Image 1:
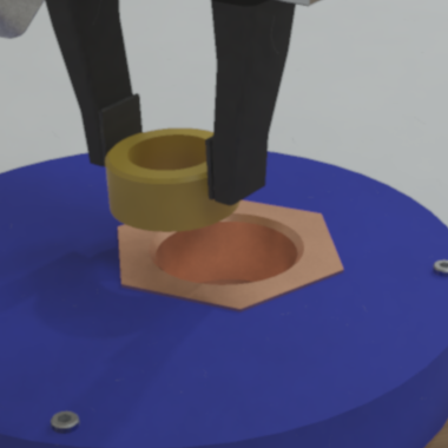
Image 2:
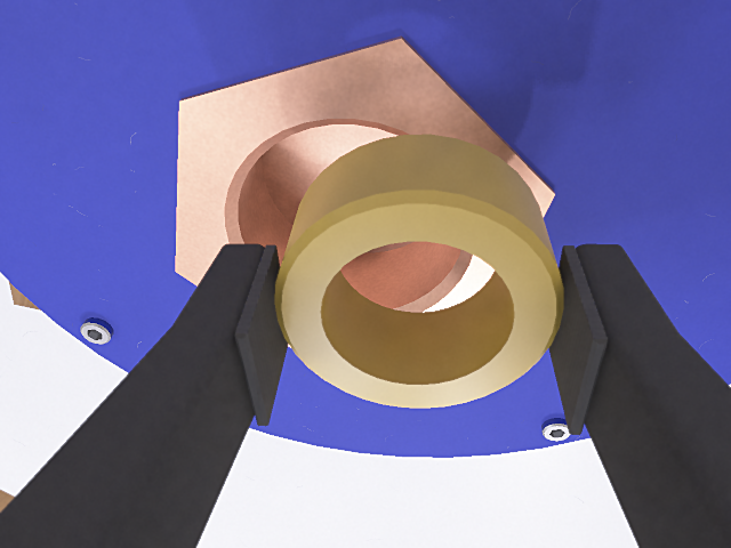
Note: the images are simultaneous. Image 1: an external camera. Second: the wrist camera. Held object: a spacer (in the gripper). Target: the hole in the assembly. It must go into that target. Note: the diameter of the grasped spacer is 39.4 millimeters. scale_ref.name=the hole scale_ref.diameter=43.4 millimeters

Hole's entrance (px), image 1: (226, 247)
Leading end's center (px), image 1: (175, 201)
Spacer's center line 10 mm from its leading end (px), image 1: (172, 171)
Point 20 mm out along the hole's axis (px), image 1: (225, 187)
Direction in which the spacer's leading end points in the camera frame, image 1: [0.06, 0.89, 0.46]
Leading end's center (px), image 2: (416, 250)
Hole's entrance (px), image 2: (349, 236)
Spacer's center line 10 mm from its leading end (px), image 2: (416, 290)
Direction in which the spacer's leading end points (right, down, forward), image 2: [0.07, -0.62, 0.78]
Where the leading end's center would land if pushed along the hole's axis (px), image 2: (418, 199)
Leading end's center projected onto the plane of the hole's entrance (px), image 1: (176, 245)
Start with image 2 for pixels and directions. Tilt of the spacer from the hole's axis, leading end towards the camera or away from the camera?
Away
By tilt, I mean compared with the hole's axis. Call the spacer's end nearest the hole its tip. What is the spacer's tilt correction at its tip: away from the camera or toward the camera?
The tip needs 2° toward the camera.
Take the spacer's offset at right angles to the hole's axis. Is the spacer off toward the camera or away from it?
toward
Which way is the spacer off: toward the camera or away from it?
Toward the camera, 10 mm.
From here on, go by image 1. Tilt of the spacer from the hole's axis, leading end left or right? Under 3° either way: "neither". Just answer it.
neither
